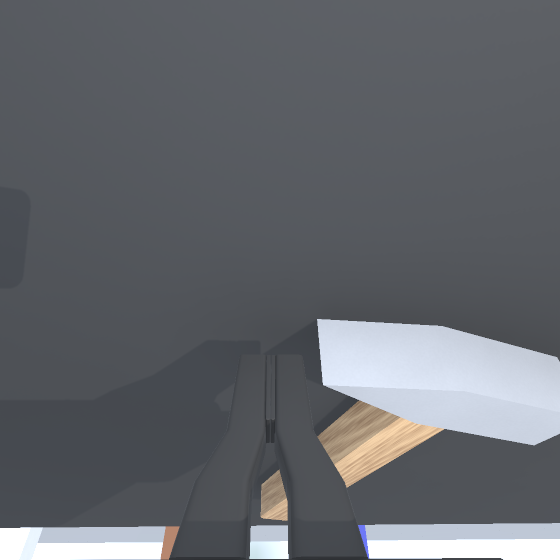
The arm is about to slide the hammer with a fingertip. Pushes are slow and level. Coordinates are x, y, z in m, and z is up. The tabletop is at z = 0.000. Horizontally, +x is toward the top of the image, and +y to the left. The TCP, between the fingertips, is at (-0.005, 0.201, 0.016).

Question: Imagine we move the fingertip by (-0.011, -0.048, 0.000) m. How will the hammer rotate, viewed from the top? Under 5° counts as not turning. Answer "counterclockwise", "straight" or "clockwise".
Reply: clockwise
